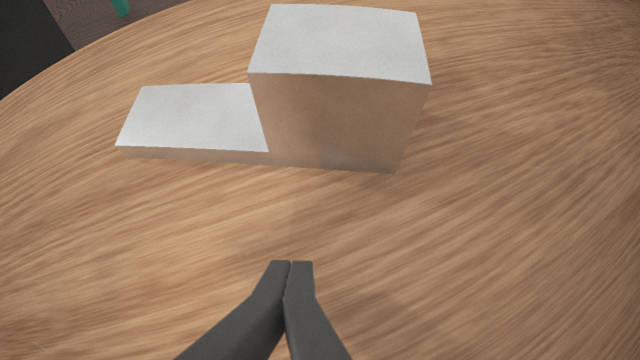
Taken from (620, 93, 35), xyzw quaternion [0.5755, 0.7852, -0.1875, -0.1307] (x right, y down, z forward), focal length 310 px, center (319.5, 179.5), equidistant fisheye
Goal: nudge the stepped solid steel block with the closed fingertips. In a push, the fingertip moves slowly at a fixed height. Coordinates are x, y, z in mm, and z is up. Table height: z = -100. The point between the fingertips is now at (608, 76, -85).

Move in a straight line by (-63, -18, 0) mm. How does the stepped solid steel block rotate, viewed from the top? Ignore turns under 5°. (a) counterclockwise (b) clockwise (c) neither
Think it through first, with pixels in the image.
The push goes from (291, 278) to (301, 136).
In the image, it goes mostly up.
The center of mass is at (299, 99). Projected to the push's height, it's at (300, 114).
The push's line passes through the center of mass.
Pushing up, through the center of mass, slides it with almost no turn.
Answer: c

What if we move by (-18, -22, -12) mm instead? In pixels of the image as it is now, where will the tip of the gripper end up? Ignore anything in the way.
(261, 229)
